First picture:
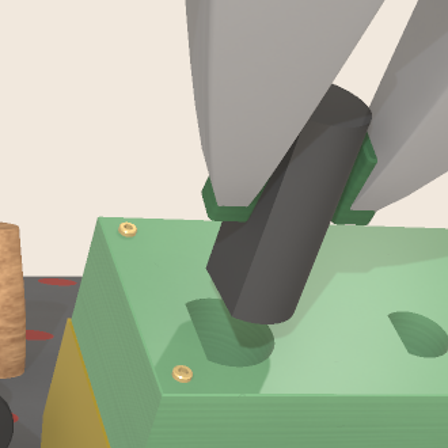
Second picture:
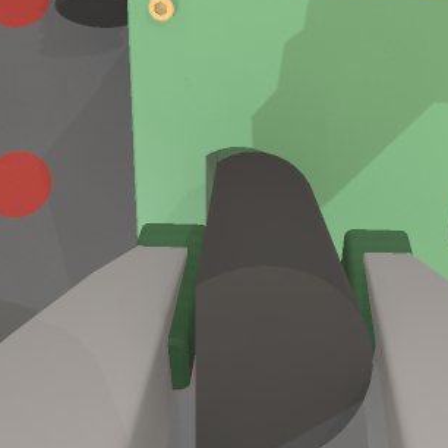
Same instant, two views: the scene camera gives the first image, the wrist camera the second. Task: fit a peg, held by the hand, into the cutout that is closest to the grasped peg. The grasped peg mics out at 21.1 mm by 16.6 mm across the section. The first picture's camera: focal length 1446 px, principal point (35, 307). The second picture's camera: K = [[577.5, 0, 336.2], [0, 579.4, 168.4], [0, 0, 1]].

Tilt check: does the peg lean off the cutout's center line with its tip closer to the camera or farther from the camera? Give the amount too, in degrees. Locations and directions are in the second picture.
6° farther

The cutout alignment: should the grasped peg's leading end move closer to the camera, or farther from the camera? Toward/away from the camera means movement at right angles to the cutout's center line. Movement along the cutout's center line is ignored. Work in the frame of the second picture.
farther

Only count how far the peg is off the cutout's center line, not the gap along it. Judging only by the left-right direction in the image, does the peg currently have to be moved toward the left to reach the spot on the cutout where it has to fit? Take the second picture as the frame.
Yes

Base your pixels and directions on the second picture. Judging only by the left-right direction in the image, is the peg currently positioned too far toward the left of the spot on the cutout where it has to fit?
No

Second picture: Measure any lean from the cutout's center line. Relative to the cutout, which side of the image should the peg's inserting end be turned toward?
Right

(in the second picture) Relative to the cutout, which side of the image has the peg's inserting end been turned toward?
Left
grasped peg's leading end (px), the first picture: (245, 293)
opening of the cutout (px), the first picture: (224, 331)
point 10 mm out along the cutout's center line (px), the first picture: (237, 294)
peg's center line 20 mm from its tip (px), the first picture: (276, 210)
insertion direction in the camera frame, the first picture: [-0.18, 0.76, 0.63]
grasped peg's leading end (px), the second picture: (253, 213)
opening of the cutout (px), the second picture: (240, 203)
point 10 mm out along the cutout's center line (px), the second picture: (235, 227)
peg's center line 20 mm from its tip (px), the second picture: (256, 262)
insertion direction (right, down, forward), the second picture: [-0.08, -0.34, 0.94]
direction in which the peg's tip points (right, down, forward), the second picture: [-0.15, -0.25, 0.95]
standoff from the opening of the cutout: 8.6 mm
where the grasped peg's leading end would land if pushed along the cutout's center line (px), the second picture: (256, 194)
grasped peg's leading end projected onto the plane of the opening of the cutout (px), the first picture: (234, 325)

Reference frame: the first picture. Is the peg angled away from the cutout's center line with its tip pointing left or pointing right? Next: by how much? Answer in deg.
1° left

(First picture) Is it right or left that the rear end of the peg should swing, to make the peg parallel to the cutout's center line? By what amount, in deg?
1° left

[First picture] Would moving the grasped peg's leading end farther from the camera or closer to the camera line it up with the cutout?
closer

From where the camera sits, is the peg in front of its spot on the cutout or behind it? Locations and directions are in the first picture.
behind
